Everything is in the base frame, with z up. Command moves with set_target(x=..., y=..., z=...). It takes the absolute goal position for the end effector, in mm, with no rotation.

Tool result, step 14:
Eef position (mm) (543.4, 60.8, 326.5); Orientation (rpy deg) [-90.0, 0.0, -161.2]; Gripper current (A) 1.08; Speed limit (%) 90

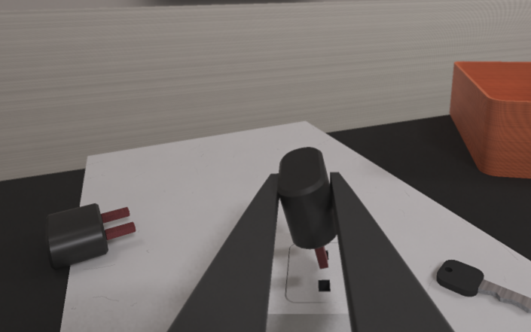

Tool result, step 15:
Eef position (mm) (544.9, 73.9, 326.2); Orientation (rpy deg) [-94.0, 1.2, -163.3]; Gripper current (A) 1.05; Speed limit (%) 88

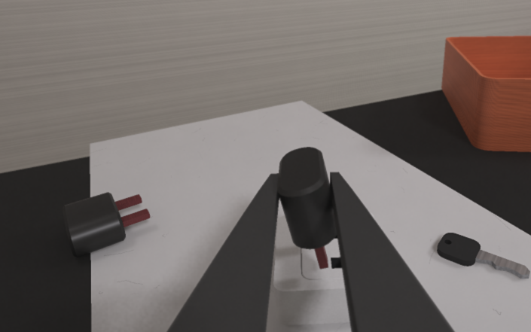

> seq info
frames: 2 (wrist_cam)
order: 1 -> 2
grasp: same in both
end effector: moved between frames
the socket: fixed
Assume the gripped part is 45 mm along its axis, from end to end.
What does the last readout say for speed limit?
88%
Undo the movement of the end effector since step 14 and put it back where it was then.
set_target(x=543.4, y=60.8, z=326.5)
